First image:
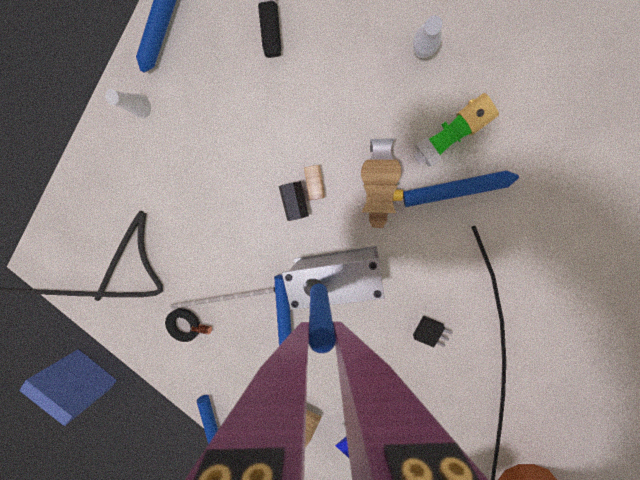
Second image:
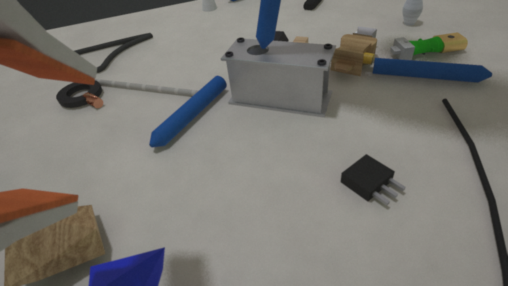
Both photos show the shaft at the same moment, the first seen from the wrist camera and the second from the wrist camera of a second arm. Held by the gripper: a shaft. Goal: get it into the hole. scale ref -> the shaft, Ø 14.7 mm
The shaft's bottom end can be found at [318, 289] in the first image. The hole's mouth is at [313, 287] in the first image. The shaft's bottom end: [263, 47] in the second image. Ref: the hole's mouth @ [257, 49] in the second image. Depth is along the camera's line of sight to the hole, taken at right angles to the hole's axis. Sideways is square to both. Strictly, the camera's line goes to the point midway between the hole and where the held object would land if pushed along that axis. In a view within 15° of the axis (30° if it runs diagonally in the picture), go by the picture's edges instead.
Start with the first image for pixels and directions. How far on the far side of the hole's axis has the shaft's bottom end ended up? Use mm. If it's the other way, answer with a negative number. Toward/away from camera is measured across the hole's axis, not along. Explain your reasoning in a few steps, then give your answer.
The first image: tip at [318, 289], hole at [313, 287]
The second image: tip at [263, 47], hole at [257, 49]
Let g be the gap along the axis, d the offset away from the first image's camera, and s the offset to the right in the first image
s ≈ 4.6 mm
In the first image it looks -1.2 mm out along the axis: 0.42 g + 0.91 d - 0.02 s = -1.2
In the second image it looks 1.1 mm out along the axis: 0.89 g - 0.25 d - 0.37 s = 1.1
Solving: g = 2.5 mm, d = -2.4 mm
Final answer: -2.4
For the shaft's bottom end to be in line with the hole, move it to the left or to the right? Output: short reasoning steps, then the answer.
Tip at [318, 289], hole at [313, 287]
Gap along the axis ≈ 2.5 mm
Pushed straight in, it lands at [319, 287]
Its miss has a component of 5.2 px to the right
Scale that way ≈ 1.13 px/mm
Offset = 5.2 / 1.13 = 4.6 mm
Final answer: Left
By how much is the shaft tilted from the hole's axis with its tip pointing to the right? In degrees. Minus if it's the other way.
-8
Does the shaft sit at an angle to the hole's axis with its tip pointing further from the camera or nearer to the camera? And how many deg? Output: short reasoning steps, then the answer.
Tip at [318, 289]
50 mm back along its center line: [320, 310]
If it were straight, that would be at [306, 316]
The difference has a component of 10.9 px nearer to the camera
At about 1.29 px/mm, that's 10.9 / 1.29 = 8.4 mm
Its rear end leans asin(8.4 / 50) = 10° that way, so its tip points further from the camera
Final answer: Further, 10 deg
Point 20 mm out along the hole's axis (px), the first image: [308, 297]
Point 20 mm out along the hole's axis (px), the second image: [255, 25]
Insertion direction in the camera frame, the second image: [0.09, 0.74, 0.67]
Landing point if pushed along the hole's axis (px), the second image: [263, 50]
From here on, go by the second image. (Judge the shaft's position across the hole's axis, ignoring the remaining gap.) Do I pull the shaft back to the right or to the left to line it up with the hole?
left
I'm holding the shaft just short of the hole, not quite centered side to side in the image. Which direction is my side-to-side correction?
Leftward.
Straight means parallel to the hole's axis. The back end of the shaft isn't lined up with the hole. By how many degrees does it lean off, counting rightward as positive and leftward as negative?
+12°
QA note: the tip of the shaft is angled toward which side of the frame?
Left
